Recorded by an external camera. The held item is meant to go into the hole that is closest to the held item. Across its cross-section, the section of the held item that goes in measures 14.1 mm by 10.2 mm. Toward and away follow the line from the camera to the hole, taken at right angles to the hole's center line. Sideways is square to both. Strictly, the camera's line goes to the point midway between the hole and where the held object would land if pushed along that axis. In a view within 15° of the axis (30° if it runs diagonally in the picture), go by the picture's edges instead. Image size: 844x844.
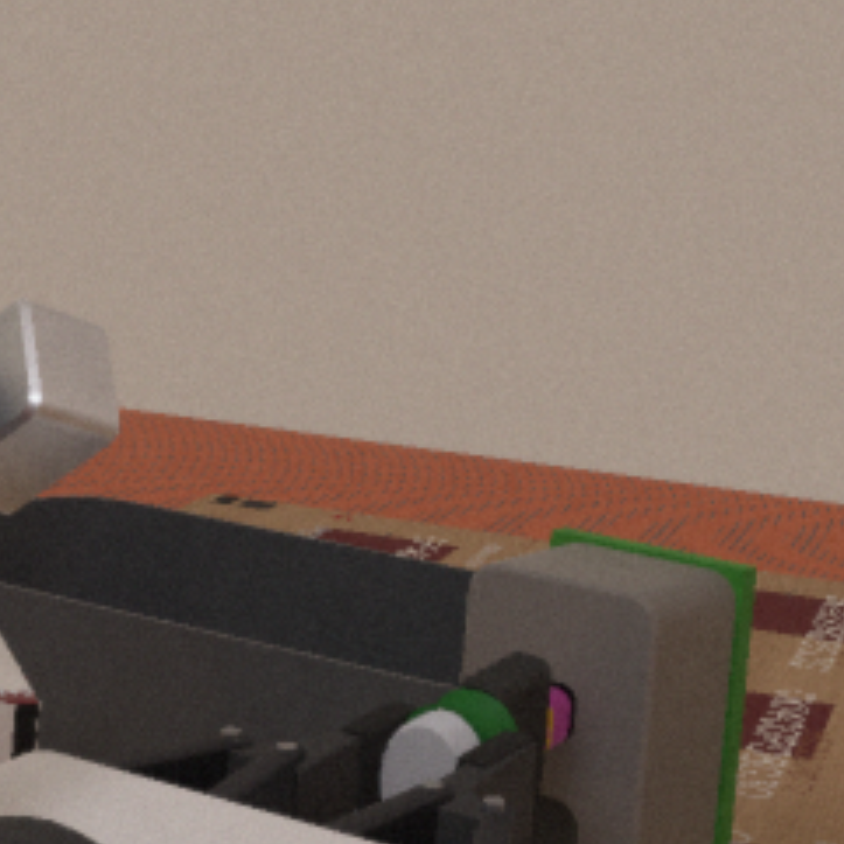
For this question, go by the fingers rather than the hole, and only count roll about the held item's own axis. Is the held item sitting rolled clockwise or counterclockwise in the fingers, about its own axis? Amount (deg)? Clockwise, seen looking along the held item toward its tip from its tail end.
clockwise, 3°
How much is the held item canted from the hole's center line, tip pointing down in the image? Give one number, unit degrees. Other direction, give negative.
-6
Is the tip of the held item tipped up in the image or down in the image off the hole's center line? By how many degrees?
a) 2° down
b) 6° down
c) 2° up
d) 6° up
d
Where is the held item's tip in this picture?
(552, 712)
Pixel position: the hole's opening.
(556, 711)
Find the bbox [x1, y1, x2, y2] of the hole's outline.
[537, 681, 576, 741]
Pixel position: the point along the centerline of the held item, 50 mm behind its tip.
(450, 772)
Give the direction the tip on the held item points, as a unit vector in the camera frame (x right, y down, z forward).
[0.55, -0.10, 0.83]
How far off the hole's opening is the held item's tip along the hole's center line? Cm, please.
0.19 cm
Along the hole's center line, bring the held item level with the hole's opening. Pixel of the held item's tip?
(556, 711)
